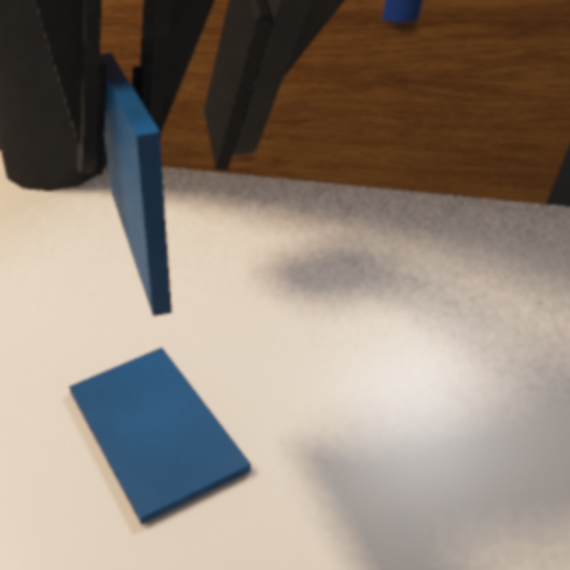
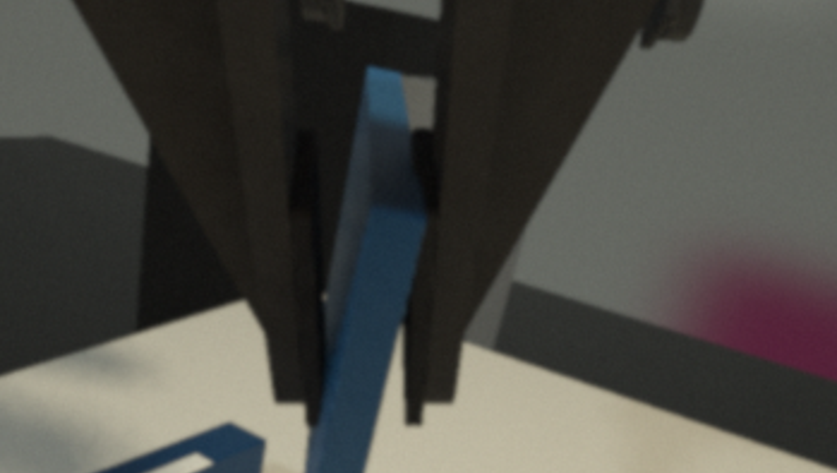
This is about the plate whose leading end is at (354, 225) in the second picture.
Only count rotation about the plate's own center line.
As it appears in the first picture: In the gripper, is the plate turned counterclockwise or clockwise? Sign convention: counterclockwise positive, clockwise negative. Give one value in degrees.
11
